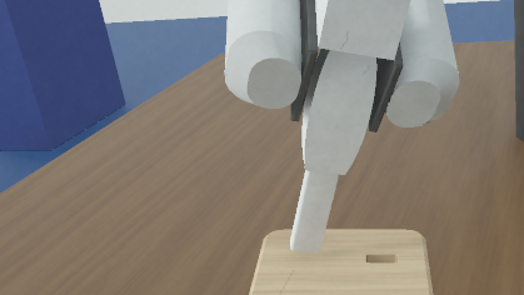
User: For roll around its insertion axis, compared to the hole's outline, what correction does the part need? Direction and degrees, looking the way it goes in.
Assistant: Clockwise 10°

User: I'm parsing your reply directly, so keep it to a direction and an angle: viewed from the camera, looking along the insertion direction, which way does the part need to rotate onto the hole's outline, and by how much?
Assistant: clockwise 10°

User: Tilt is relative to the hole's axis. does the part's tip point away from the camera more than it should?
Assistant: yes

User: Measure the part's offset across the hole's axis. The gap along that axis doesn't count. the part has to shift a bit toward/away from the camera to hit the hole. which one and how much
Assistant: toward, 1.1 mm

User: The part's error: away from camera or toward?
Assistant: Away from the camera.

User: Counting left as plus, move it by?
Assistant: -9.6 mm

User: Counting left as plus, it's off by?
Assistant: 9.6 mm

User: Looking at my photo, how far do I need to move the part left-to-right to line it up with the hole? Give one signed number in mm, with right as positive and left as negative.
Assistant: +9.6 mm

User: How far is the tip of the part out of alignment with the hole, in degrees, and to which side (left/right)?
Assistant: 13 degrees, left
